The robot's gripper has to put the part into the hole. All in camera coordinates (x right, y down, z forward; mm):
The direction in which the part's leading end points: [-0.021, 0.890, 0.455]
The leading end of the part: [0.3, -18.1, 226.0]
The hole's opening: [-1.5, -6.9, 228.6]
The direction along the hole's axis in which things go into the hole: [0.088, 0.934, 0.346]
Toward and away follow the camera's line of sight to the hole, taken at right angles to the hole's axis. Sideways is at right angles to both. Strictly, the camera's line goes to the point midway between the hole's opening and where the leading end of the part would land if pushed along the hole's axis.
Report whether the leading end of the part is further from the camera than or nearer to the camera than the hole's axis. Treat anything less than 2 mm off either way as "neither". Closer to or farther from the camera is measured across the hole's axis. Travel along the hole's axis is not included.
neither
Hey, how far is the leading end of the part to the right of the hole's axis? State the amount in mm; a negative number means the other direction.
2.8
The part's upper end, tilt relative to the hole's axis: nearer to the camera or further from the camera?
Nearer
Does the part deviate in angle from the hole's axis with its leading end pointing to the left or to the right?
Left
